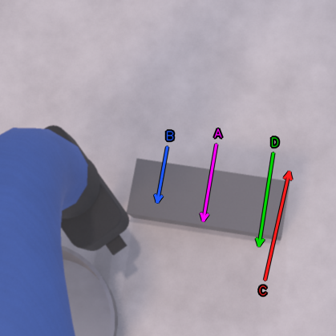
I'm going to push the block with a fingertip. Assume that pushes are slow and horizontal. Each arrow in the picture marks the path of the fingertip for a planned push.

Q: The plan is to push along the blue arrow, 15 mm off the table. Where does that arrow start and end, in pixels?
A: From (167, 147) to (157, 201)

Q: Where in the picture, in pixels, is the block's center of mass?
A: (209, 200)

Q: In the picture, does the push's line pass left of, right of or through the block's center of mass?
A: Left of it

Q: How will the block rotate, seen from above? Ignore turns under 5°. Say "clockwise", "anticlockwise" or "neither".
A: anticlockwise
